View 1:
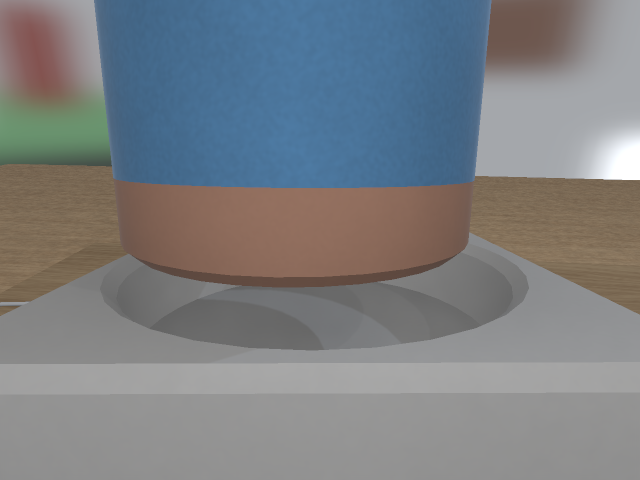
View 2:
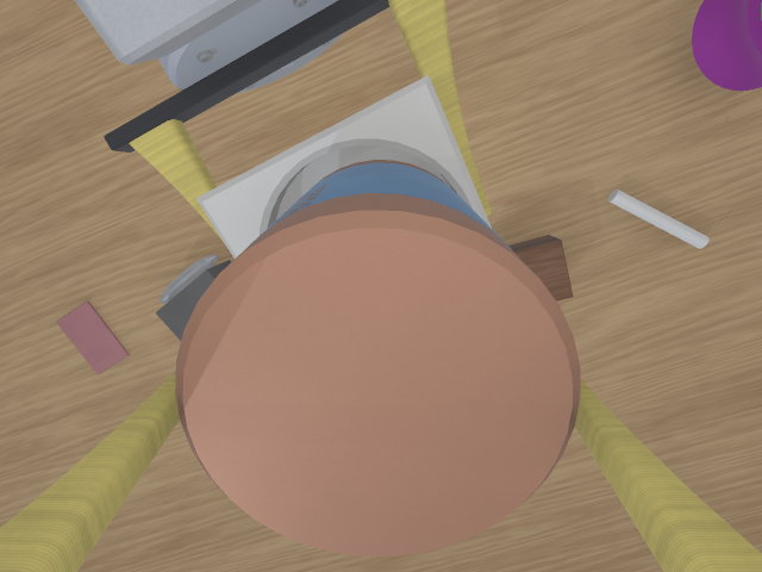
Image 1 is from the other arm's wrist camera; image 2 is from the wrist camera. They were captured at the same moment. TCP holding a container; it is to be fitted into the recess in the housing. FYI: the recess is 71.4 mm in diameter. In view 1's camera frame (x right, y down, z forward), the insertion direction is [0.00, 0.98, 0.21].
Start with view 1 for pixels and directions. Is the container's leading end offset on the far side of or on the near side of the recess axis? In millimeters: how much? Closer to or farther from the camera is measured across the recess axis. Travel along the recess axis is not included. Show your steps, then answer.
View 1: leading end at [299, 237], recess at [316, 256]
View 2: leading end at [381, 258], recess at [369, 254]
Let g be the gap along the axis, d the offset away from view 1's camera, and s the offset to the right in view 1
s ≈ -3.4 mm
In view 1 it looks 3.9 mm out along the axis: 0.97 g + 0.25 d + 0.01 s = 3.9
In view 2 it looks 1.1 mm out along the axis: 0.28 g + 0.8 d + 0.53 s = 1.1
Solving: g = 3.4 mm, d = 2.4 mm
Answer: far side, 2.4 mm
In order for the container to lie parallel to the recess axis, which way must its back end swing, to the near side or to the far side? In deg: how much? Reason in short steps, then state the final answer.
Leading end at [299, 237]
30 mm back along its center line: [298, 82]
If it were straight, that would be at [297, 82]
The difference has a component of 0.1 px to the near side
At about 1.09 px/mm, that's 0.1 / 1.09 = 0.1 mm
Its back end leans asin(0.1 / 30) = 0° that way
Answer: 0°
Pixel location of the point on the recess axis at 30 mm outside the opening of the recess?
[315, 99]
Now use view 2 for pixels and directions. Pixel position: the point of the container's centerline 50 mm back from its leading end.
[380, 323]
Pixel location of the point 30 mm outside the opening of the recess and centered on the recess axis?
[366, 284]
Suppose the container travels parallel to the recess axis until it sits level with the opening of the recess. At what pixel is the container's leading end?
[381, 255]
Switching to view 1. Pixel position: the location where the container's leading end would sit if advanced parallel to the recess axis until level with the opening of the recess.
[299, 254]
